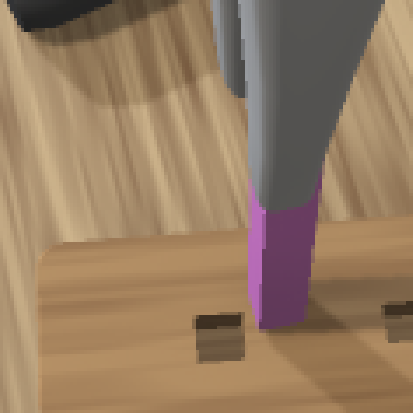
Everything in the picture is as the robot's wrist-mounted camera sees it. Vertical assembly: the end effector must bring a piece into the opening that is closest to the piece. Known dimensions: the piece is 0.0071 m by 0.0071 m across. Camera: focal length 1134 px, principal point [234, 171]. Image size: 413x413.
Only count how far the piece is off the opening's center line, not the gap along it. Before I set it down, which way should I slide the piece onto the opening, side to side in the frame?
Left
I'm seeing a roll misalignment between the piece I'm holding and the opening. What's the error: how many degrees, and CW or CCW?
8° CCW
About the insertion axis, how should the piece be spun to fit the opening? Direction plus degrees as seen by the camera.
CW 8°
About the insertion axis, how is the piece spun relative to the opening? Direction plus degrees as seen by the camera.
CCW 8°
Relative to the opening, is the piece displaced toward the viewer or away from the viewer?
Away from the viewer
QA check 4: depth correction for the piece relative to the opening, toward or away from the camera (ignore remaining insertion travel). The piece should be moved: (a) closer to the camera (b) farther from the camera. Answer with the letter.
a
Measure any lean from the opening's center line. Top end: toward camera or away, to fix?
toward
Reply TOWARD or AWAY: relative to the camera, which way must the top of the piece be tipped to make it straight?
TOWARD
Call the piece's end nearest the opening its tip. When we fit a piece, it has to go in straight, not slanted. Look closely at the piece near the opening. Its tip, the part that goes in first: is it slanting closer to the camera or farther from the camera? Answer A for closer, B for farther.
A
